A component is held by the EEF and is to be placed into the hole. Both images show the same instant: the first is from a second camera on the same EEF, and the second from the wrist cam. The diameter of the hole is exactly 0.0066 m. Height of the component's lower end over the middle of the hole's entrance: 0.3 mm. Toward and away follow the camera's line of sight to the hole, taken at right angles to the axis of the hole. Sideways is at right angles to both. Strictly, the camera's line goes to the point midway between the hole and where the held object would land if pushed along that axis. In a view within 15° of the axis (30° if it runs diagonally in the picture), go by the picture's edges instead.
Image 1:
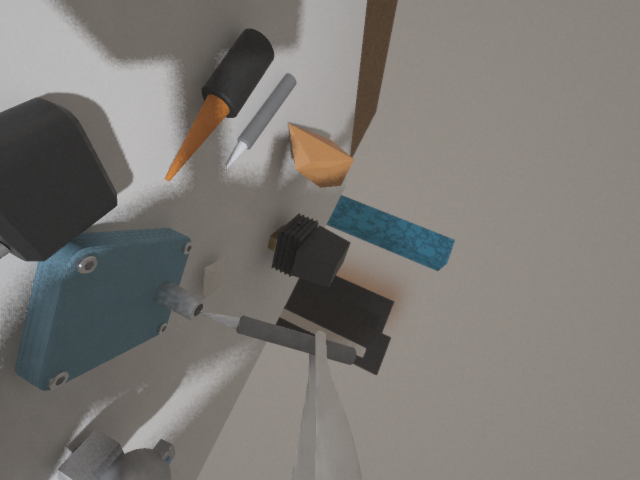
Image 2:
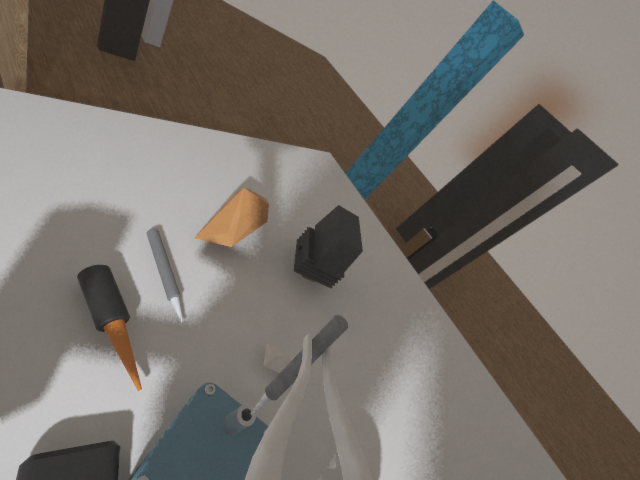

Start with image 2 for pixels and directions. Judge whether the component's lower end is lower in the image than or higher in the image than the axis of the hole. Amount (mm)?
Higher, 0.9 mm
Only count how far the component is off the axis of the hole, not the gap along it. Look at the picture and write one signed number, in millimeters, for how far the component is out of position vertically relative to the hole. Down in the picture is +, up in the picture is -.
-0.9 mm
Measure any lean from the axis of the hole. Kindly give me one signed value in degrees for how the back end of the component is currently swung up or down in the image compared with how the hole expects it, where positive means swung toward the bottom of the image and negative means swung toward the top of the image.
-18°
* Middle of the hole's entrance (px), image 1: (198, 309)
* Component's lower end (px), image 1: (200, 312)
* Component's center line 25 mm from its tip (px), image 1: (250, 327)
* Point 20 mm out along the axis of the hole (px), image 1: (234, 328)
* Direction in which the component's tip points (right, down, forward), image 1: [-0.94, -0.31, -0.13]
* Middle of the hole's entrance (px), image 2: (246, 414)
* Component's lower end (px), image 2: (251, 413)
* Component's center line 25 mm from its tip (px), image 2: (277, 387)
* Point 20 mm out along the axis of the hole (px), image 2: (263, 404)
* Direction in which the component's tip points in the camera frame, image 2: [-0.62, 0.73, 0.29]
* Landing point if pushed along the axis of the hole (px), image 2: (251, 413)
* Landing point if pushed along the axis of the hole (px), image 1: (199, 312)
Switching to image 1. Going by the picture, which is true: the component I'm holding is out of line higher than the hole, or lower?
lower
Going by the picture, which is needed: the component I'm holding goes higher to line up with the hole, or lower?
higher
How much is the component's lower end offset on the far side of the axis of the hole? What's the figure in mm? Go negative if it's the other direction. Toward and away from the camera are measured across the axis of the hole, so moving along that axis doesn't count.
+2.6
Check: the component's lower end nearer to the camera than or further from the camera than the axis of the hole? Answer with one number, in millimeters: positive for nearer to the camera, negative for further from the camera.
-2.6
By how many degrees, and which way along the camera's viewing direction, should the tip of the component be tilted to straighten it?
15° away from the camera
